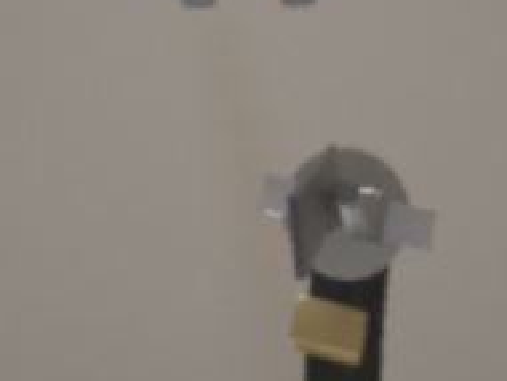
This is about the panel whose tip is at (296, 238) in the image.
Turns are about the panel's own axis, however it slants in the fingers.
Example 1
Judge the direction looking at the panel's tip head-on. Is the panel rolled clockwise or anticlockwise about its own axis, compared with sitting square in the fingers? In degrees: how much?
16° anticlockwise

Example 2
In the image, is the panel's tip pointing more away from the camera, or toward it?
Toward

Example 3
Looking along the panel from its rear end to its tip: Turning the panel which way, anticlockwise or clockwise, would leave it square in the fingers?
Anticlockwise

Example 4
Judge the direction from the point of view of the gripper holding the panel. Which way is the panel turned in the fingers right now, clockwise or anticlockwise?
Clockwise

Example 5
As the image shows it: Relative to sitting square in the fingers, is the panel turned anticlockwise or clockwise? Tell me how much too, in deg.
16° anticlockwise
